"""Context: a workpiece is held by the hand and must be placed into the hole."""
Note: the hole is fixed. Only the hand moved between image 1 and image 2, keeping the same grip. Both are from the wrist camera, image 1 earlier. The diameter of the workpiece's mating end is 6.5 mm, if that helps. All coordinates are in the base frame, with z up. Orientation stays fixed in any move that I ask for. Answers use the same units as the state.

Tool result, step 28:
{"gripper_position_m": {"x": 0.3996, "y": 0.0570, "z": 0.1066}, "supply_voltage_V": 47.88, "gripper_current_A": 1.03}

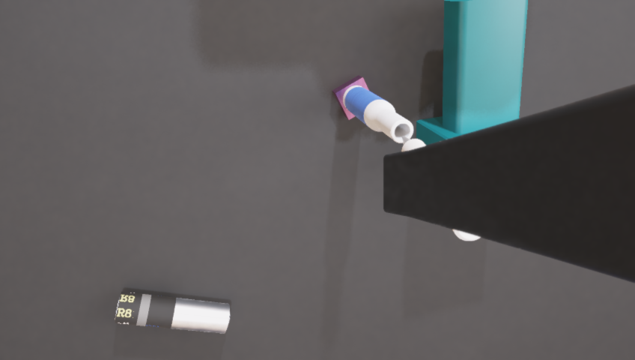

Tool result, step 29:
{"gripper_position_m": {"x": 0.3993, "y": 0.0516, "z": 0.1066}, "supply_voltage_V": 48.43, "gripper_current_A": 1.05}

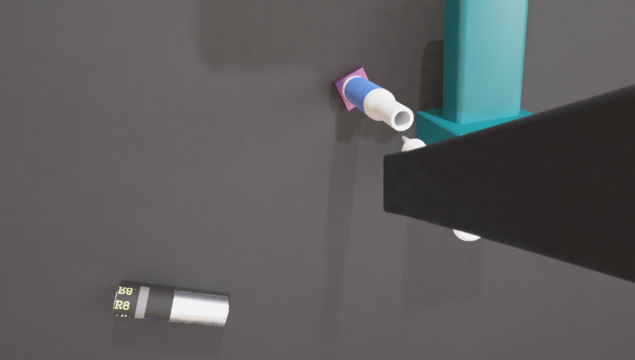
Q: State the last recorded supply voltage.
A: 48.43 V

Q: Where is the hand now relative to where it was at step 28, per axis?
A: {"x": -0.0003, "y": -0.0054, "z": 0.0000}
